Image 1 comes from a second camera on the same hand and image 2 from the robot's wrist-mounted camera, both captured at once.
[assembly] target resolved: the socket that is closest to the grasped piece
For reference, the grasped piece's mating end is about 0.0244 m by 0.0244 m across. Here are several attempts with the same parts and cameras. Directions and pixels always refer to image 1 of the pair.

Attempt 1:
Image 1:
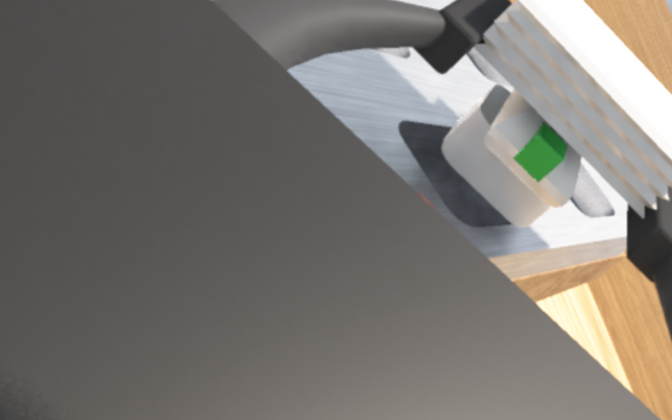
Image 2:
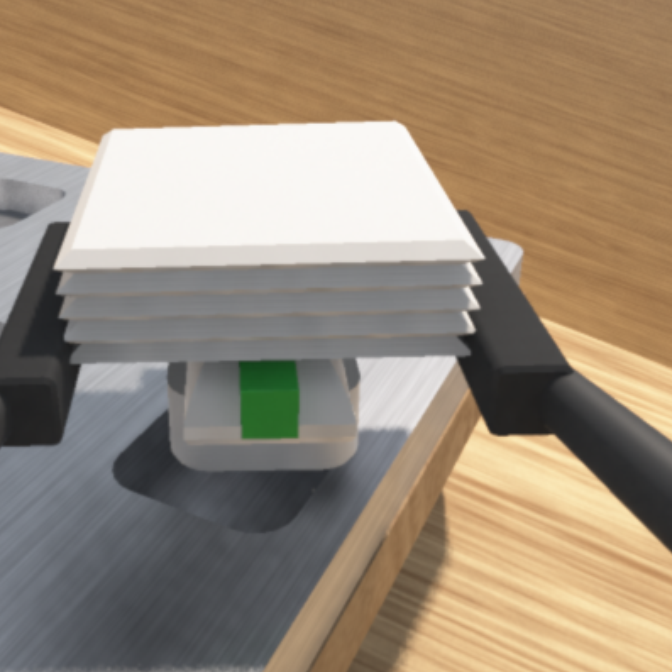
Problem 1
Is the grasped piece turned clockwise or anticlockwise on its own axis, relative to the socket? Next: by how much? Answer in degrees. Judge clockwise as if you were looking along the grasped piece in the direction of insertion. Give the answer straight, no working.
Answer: anticlockwise, 30 degrees
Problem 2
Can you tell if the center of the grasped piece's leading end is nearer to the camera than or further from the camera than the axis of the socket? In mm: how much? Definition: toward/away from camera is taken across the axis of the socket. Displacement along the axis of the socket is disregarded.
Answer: further, 4.1 mm
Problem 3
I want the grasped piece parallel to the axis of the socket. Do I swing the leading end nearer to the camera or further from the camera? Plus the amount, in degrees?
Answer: 0 degrees
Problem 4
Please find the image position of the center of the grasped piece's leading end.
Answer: x=491, y=172
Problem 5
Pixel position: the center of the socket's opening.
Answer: x=462, y=173

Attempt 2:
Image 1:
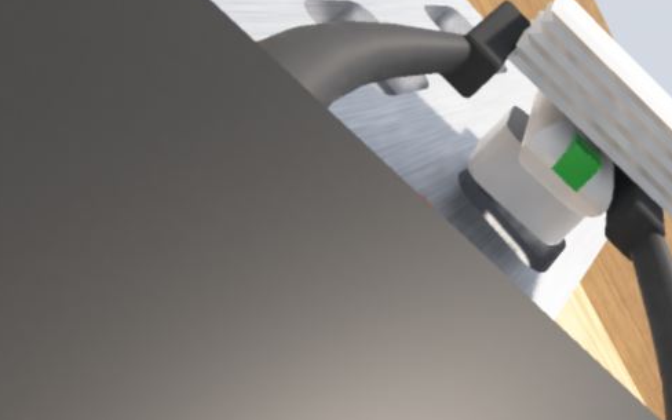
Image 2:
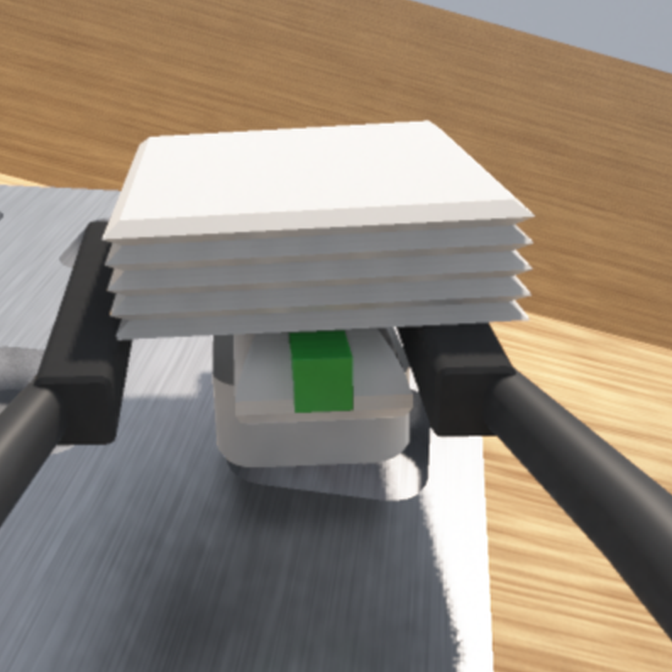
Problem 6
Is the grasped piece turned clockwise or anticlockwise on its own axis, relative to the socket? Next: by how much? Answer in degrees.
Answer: anticlockwise, 13 degrees
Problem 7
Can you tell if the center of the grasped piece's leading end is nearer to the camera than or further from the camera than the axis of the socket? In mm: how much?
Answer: nearer, 3.2 mm
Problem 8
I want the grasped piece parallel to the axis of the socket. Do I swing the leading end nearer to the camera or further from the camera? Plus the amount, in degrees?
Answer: further, 5 degrees
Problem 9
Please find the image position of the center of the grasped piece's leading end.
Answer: x=514, y=192
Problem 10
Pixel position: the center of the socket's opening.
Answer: x=515, y=211

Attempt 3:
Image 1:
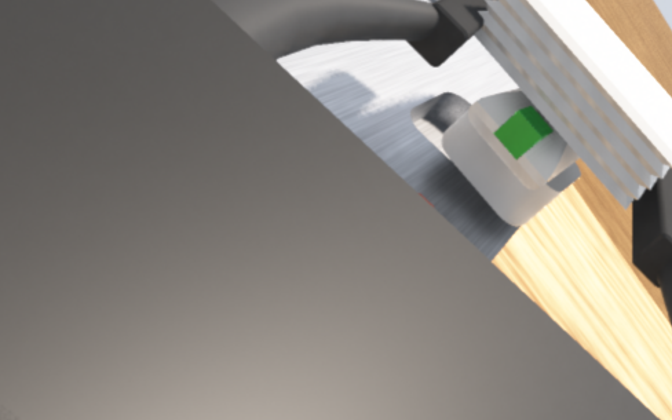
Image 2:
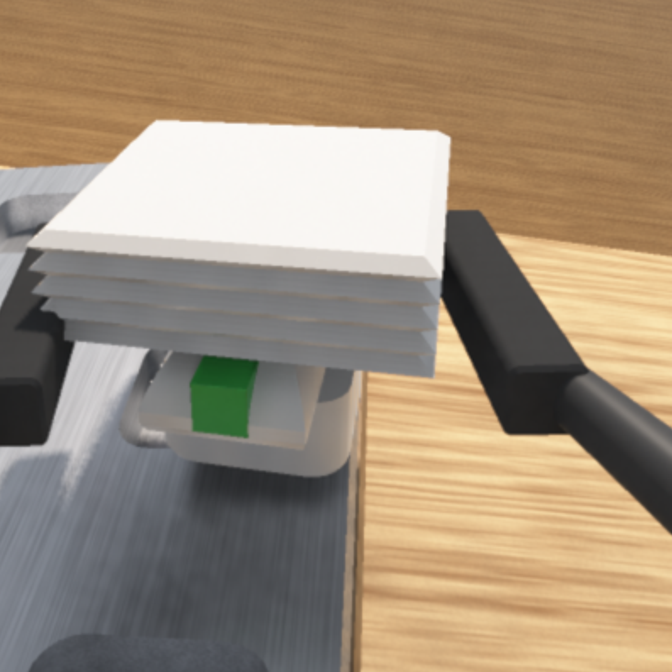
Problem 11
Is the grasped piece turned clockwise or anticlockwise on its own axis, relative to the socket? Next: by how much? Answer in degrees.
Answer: clockwise, 5 degrees
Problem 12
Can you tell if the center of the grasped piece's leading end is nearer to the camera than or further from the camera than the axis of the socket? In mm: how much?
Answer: nearer, 9.6 mm
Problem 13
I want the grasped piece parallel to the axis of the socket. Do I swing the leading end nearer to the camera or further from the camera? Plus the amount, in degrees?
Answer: further, 5 degrees
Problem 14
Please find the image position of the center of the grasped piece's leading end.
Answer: x=493, y=174
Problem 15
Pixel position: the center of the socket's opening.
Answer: x=473, y=141

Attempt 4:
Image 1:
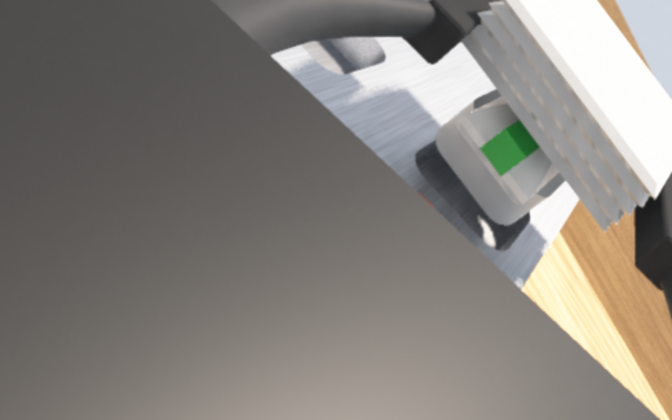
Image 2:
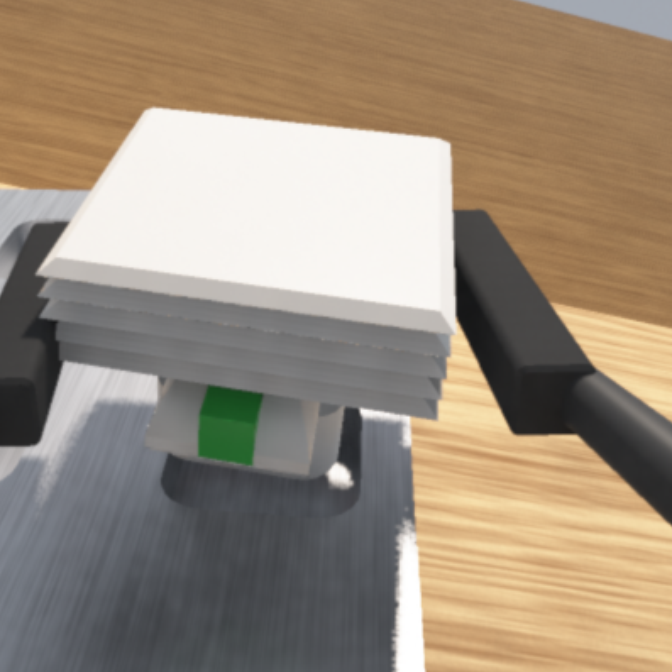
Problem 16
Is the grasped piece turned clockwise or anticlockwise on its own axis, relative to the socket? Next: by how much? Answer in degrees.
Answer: clockwise, 3 degrees
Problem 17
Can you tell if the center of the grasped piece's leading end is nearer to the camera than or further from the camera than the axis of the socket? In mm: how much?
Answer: further, 3.1 mm
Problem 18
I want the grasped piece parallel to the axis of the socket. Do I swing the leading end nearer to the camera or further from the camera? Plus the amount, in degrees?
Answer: nearer, 4 degrees
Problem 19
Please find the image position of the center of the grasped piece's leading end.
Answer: x=487, y=167
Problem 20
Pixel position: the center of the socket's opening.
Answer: x=476, y=188

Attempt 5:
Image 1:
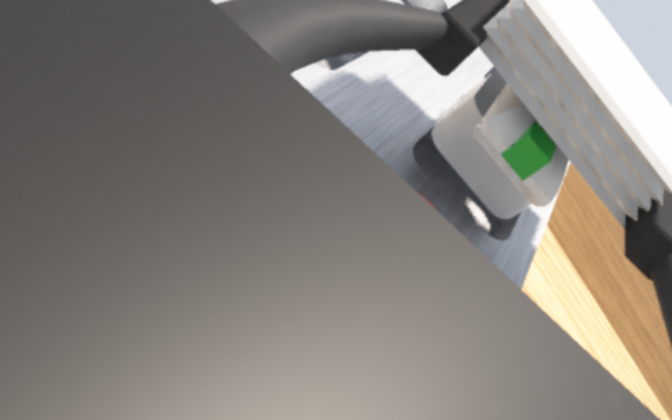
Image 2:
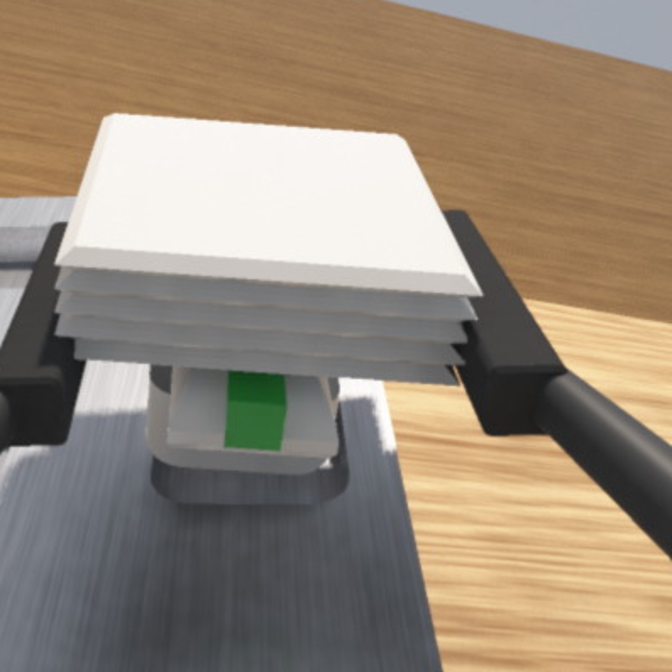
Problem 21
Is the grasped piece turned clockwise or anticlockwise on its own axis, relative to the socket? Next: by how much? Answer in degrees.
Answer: anticlockwise, 2 degrees
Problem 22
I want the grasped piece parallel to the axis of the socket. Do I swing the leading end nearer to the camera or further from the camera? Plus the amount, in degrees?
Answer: further, 1 degree
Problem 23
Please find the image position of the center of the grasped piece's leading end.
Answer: x=478, y=159
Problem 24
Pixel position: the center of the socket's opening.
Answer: x=472, y=177

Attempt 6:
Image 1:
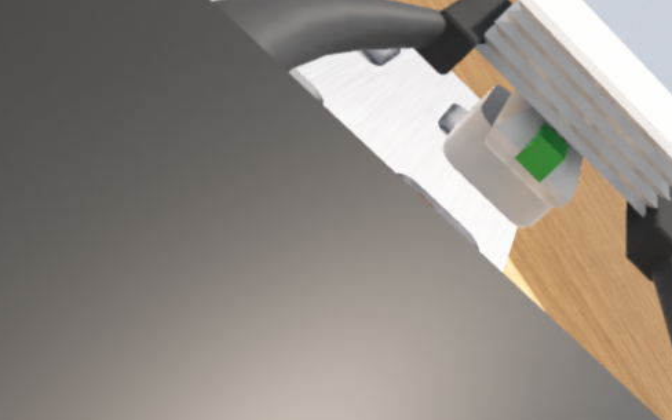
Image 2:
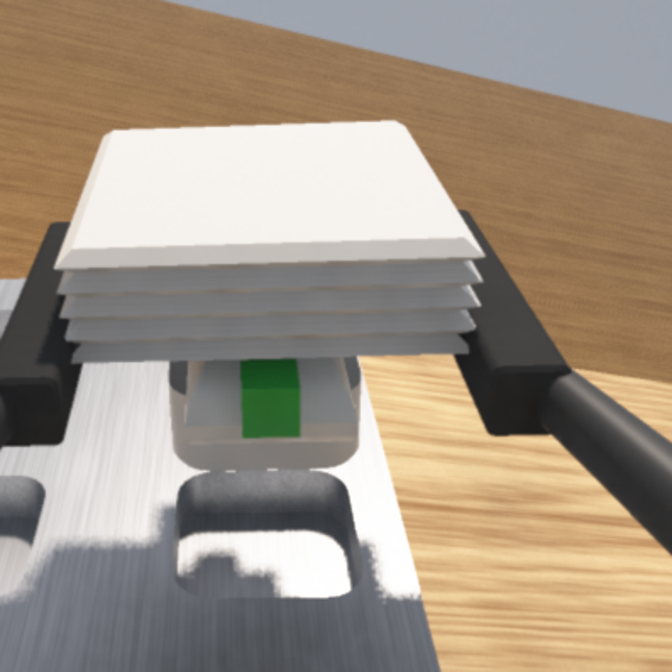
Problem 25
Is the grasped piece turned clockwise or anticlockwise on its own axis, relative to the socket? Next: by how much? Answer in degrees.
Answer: 0 degrees
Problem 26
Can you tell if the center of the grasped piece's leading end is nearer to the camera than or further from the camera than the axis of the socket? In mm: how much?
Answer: 0.0 mm
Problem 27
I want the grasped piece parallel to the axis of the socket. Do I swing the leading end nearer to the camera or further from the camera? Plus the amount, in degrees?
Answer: 0 degrees
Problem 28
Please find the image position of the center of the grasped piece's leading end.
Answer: x=491, y=172
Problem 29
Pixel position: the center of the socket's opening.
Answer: x=427, y=231
